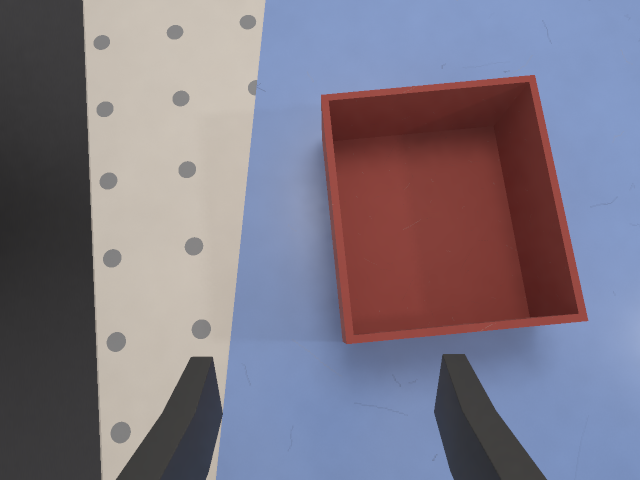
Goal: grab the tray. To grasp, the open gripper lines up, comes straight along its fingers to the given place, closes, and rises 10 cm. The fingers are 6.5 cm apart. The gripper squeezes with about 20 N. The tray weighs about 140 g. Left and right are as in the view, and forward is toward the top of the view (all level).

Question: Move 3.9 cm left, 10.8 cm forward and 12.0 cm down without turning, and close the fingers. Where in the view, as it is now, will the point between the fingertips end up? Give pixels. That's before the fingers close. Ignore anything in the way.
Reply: [263, 178]

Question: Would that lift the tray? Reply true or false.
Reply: false

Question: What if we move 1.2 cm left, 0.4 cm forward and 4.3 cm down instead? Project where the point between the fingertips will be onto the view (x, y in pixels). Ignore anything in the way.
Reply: [296, 362]

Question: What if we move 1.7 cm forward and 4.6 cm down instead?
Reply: [327, 328]
